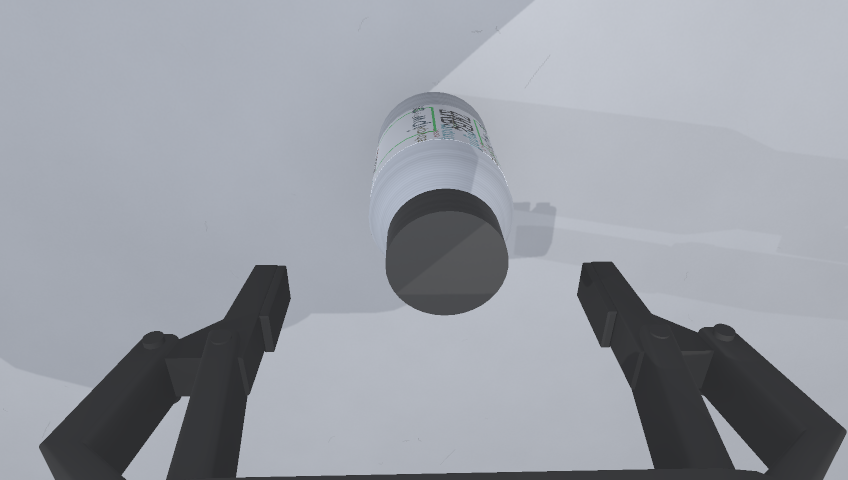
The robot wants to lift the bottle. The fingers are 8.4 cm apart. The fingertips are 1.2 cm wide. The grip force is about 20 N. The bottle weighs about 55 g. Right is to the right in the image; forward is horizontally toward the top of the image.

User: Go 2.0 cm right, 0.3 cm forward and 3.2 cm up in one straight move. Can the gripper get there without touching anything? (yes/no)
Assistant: yes
